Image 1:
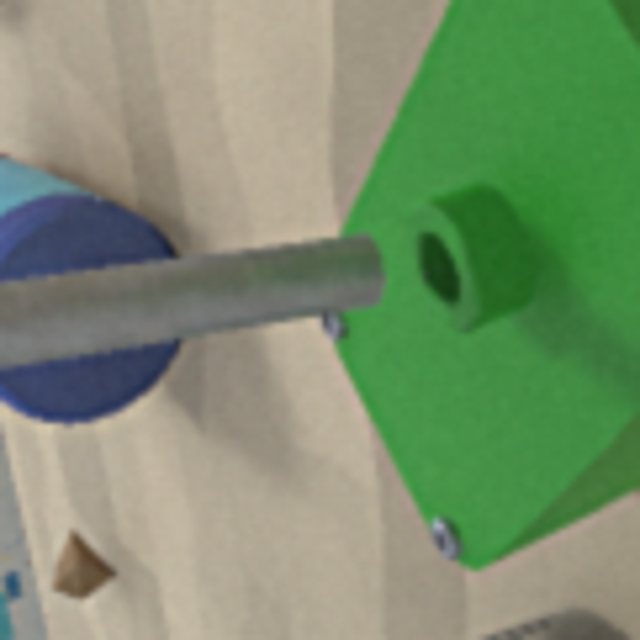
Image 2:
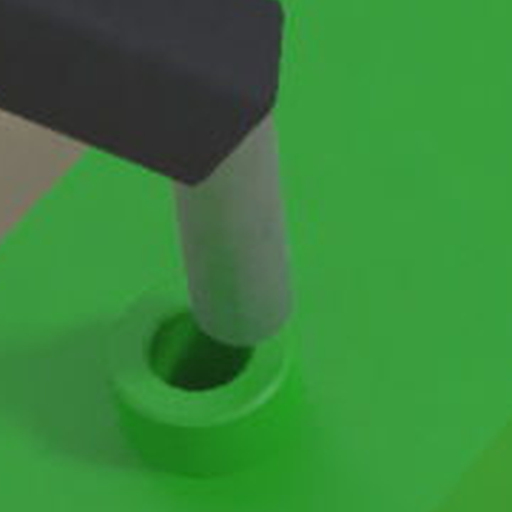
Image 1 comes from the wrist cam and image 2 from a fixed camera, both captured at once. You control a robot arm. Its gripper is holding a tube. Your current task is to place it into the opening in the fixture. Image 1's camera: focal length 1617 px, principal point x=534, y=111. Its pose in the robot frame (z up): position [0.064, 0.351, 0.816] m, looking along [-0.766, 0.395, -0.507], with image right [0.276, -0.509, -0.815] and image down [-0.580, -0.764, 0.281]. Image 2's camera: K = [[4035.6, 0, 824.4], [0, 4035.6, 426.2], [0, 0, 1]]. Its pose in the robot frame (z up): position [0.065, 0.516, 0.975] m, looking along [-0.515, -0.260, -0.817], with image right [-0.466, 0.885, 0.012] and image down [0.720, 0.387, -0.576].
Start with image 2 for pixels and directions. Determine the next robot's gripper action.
Tilt the tube's rear end 12 deg away from the camera, pivoting on its tip. Shift the tube 3.4 mm left and 0.9 mm away from the camera. Then guide it straight in.
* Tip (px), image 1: x=367, y=270
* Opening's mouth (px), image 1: x=437, y=269
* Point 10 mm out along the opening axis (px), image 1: x=343, y=306
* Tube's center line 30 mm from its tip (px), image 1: x=43, y=318
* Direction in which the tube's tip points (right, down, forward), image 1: [0.83, -0.08, 0.55]
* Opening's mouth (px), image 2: x=199, y=346
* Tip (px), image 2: x=242, y=299
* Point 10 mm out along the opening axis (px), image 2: x=182, y=257
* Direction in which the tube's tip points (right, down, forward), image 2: [-0.07, 0.40, 0.91]
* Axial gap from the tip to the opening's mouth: 5.5 mm
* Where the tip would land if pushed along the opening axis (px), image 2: x=250, y=347
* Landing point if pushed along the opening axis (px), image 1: x=417, y=251
